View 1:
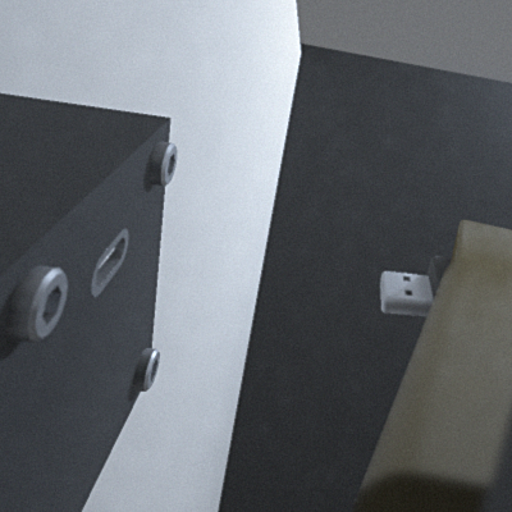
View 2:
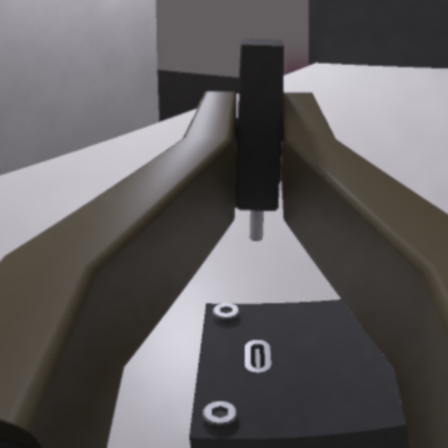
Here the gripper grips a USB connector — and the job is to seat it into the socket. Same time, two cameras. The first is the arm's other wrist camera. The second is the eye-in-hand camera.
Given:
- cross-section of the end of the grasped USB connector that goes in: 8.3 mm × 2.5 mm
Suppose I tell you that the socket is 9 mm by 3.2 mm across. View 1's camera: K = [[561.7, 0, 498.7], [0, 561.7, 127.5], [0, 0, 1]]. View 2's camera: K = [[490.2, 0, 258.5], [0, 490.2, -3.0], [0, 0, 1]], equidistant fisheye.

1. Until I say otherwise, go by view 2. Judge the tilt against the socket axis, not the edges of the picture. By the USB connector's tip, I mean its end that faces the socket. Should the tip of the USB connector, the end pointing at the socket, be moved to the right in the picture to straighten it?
Yes

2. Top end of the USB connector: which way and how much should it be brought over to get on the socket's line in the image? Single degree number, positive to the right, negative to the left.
-2°

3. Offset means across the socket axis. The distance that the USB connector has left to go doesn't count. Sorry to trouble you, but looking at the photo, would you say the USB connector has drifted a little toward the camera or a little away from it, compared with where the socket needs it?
toward

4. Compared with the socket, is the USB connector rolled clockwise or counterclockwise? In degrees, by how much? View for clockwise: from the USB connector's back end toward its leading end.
1° clockwise

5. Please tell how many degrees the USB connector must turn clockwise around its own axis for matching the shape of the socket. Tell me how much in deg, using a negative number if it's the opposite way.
-1

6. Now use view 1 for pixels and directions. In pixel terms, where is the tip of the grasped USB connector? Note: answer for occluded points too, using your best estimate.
(382, 290)

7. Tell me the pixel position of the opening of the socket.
(110, 261)

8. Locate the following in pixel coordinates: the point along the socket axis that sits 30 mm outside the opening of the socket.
(350, 279)

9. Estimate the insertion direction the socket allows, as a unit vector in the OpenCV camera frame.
[-0.95, -0.16, -0.28]

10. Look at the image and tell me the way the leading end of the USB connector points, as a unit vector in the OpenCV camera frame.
[-0.94, -0.19, -0.29]

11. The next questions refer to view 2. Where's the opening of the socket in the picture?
(257, 355)

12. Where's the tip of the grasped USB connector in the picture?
(256, 231)

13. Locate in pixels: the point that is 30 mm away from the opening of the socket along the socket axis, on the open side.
(256, 245)

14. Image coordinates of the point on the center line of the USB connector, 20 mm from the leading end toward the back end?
(259, 132)

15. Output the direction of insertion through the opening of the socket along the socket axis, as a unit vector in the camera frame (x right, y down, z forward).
[0.01, 1.00, 0.01]

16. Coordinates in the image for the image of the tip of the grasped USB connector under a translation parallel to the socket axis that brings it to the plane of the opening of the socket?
(257, 362)

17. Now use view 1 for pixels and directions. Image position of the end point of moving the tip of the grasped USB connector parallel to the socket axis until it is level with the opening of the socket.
(103, 270)

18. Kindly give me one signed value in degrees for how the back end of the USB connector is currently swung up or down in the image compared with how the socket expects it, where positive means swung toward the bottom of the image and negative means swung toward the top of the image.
+2°

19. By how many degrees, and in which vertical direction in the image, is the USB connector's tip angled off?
2° up
